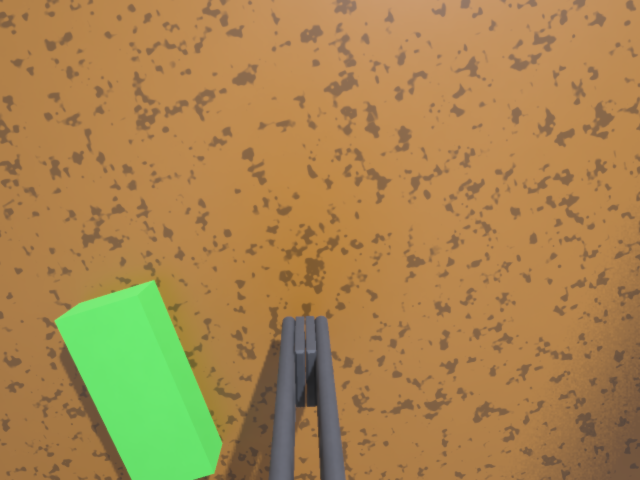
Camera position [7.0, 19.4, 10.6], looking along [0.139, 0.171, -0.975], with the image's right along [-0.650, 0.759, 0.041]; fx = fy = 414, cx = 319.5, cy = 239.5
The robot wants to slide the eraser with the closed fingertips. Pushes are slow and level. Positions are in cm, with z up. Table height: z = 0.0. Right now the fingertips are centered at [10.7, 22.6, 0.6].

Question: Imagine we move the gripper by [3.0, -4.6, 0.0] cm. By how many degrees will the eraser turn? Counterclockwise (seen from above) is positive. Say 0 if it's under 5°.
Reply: 38
